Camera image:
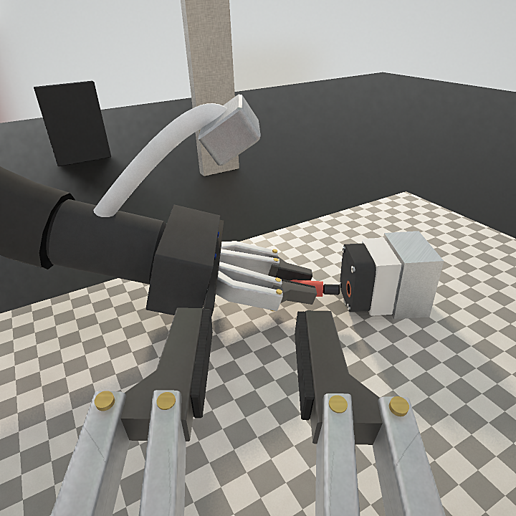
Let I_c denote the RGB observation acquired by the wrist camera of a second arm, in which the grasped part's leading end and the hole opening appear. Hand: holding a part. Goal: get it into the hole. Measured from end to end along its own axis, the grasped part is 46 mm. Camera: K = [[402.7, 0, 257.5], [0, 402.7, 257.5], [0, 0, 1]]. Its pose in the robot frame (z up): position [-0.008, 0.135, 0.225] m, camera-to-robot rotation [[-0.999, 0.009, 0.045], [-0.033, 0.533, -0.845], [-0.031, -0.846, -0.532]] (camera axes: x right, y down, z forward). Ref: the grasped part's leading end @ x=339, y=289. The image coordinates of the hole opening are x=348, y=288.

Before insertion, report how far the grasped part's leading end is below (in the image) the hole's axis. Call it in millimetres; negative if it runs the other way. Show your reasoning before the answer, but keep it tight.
Tip at x=339, y=289, hole at x=348, y=288
Gap along the axis ≈ 7.6 mm
Pushed straight in, it lands at x=348, y=289
Its miss has a component of 0.5 px toward the bottom of the picture
Scale that way ≈ 1.21 px/mm
Offset = 0.5 / 1.21 = 0.4 mm
Answer: +0.4
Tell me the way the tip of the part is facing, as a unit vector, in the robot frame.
[-0.99, 0.11, 0.01]
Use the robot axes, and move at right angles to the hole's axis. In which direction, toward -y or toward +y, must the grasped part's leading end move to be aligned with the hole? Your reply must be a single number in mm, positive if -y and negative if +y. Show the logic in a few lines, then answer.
Move toward the bottom of the picture ≈ -0.4 mm, along [-0.06, 0.60, -0.79]
Move away from the viewer ≈ 0.9 mm, along [0.07, -0.79, -0.61]
y: -0.4 × 0.6 + 0.9 × -0.79 = -1.0 mm
Answer: +1.0
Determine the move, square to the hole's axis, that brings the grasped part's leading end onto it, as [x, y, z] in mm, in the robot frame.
[0.1, -0.9, -0.2]
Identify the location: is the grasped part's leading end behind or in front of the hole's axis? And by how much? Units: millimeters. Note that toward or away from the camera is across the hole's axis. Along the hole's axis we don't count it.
Unclear from this view: probably between 13.0 mm in front and 1.0 mm behind. A closer look or another angle would help.
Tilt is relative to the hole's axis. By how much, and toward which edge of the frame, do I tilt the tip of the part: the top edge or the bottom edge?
7° toward the top edge
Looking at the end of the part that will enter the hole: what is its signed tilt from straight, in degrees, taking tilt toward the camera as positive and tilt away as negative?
9°
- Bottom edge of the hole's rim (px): x=349, y=294
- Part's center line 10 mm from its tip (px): x=327, y=289
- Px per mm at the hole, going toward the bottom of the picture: 1.2
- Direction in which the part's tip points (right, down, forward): [0.99, 0.04, -0.14]
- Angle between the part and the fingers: 20°
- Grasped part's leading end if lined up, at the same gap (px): x=339, y=289
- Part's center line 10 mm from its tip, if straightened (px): x=328, y=290
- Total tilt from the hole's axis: 12°
